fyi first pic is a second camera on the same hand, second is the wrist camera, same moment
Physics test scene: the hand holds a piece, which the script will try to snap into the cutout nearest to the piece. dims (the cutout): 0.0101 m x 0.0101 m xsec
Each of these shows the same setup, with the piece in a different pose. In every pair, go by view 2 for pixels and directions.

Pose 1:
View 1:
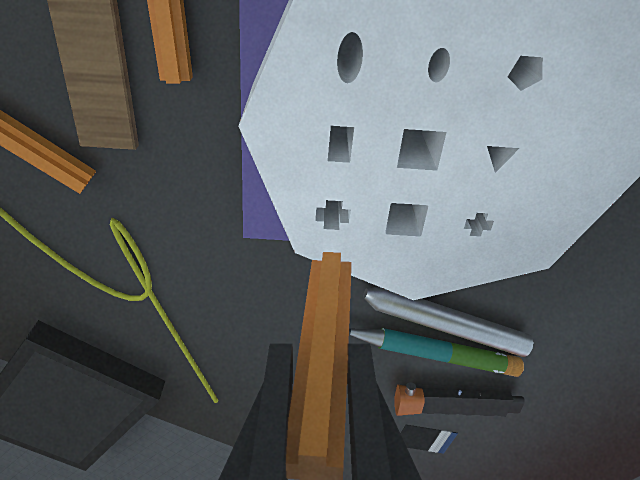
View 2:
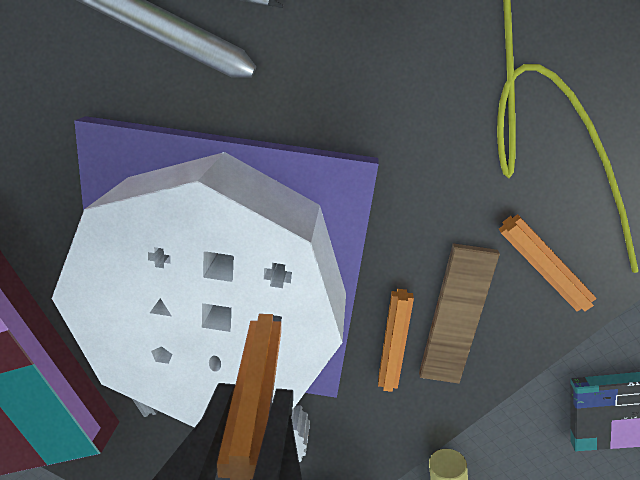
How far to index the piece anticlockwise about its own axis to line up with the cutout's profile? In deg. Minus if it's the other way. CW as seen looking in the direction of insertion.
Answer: -4
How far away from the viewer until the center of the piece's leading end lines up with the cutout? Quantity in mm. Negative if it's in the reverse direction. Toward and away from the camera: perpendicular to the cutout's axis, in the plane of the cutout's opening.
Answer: -2
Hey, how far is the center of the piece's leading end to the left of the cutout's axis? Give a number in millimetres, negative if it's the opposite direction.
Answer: -2
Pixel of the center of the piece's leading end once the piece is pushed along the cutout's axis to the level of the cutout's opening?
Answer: (280, 281)

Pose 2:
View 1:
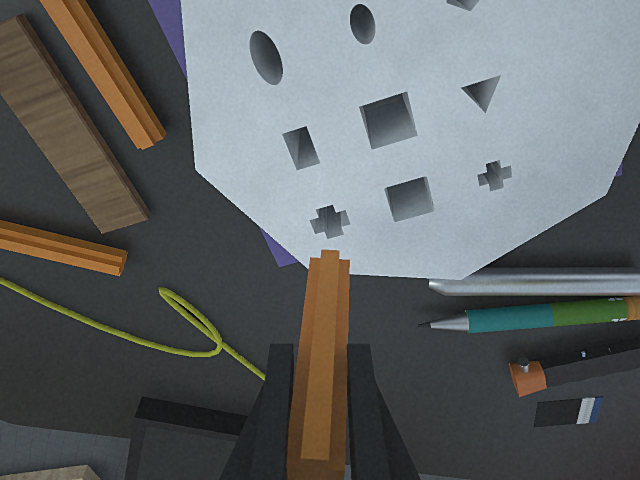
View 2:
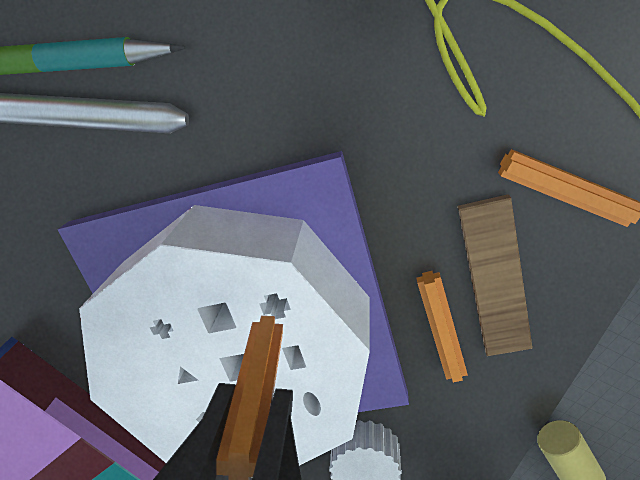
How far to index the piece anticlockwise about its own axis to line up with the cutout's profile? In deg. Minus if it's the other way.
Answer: 20
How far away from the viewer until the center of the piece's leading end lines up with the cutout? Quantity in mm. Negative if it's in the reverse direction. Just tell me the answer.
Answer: 2
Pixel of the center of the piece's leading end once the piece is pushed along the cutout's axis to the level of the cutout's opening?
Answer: (276, 301)

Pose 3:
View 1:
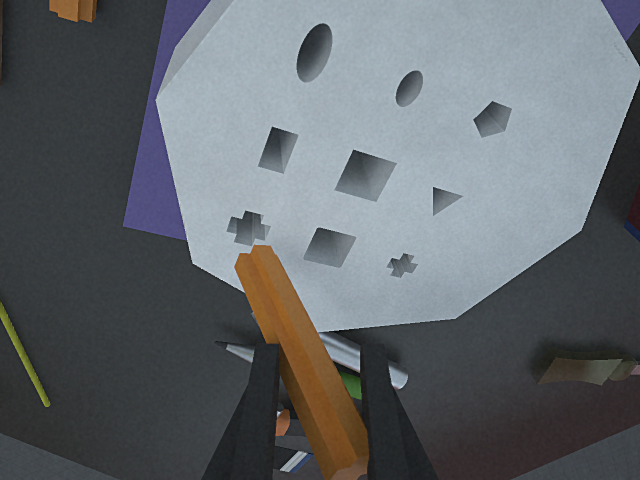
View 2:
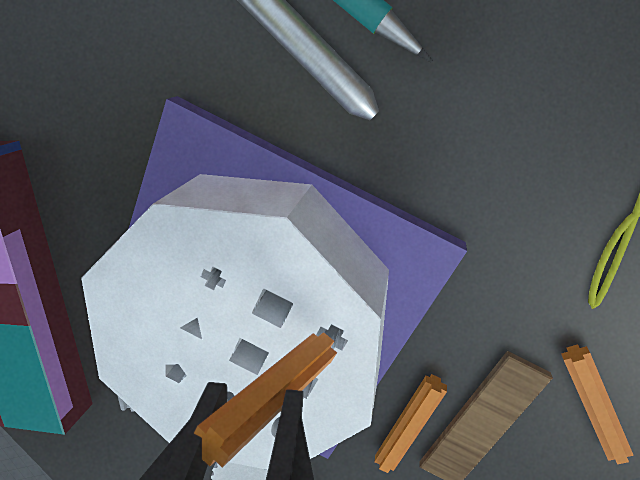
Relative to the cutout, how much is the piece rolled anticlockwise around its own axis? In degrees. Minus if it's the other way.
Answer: -2
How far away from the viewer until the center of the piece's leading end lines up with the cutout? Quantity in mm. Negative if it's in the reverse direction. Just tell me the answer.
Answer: 2
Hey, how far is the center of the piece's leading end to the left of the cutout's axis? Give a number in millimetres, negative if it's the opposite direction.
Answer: 2
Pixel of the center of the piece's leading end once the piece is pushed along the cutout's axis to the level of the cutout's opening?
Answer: (327, 331)
